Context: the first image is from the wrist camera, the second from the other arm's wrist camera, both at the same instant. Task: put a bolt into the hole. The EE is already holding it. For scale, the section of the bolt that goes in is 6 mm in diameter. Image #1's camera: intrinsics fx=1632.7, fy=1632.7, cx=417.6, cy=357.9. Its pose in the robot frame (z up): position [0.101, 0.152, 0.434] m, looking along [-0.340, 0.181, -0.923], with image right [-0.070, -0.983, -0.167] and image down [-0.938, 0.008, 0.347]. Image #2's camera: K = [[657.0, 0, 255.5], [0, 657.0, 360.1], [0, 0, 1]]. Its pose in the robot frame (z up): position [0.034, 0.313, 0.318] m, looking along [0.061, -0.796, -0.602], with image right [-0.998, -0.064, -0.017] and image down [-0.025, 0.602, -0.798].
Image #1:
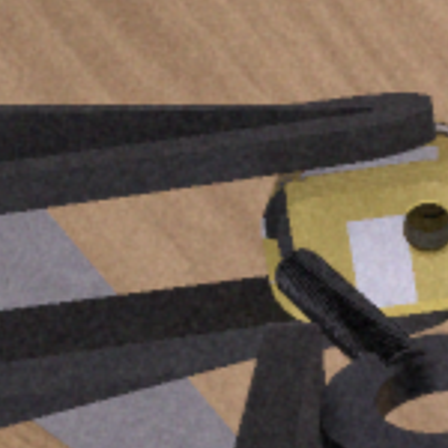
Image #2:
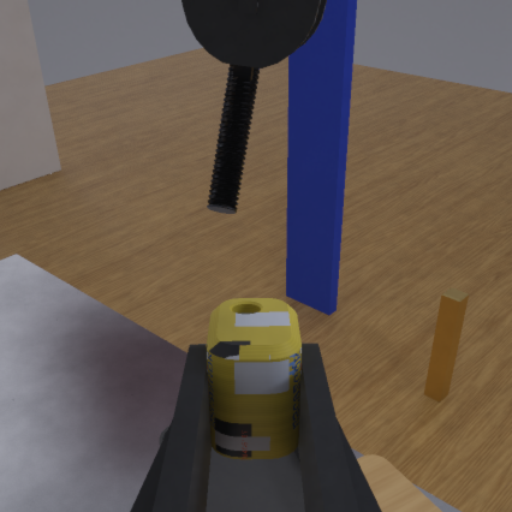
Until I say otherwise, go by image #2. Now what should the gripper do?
Tilt the bolt's tail end 10.5 degrees left and 25.7 degrees toward the camera, pivoting on its tip. Move the bolt 4.6 mm right and 13.9 mm away from the camera. Then guide it straight in.
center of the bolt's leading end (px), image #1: (298, 272)
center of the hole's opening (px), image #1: (428, 229)
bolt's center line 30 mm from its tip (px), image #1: (418, 385)
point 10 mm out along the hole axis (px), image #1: (428, 251)
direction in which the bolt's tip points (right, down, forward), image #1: [-0.45, -0.40, 0.80]
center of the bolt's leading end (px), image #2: (221, 210)
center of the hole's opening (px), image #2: (246, 307)
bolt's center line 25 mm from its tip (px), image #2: (242, 78)
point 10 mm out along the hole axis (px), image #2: (245, 265)
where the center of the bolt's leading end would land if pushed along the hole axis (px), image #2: (225, 334)
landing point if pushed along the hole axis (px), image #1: (313, 212)
